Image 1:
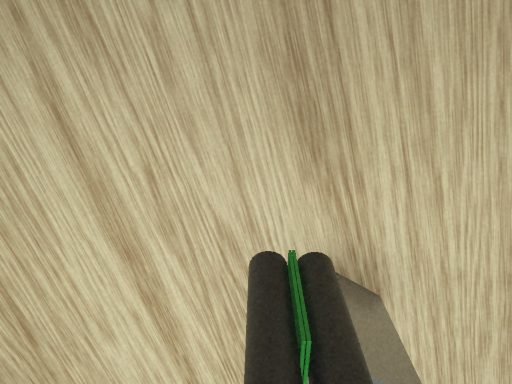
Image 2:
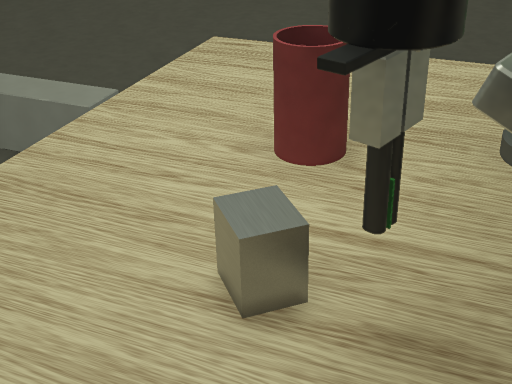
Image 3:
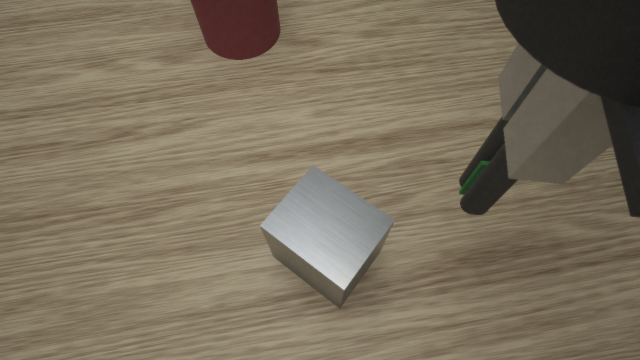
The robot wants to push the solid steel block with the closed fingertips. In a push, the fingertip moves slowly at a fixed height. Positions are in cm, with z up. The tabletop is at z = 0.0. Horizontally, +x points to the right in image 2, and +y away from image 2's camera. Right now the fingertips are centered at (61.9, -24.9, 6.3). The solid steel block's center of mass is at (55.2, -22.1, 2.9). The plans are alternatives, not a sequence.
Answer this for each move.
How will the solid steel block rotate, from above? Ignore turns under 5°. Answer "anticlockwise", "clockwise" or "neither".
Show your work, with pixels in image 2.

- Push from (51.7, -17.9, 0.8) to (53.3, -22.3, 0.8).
Center of mass: (260, 249)
Path: (211, 241) to (232, 278)
Looking along the push, its line passes 1.8 cm right of the center of mass.
Pushing on the right turns it counterclockwise.
Answer: anticlockwise

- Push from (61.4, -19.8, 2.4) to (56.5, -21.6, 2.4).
Center of mass: (260, 249)
Path: (355, 234) to (281, 250)
The line of the push goes through the center of mass.
That leaves almost no lever to turn it.
Answer: neither
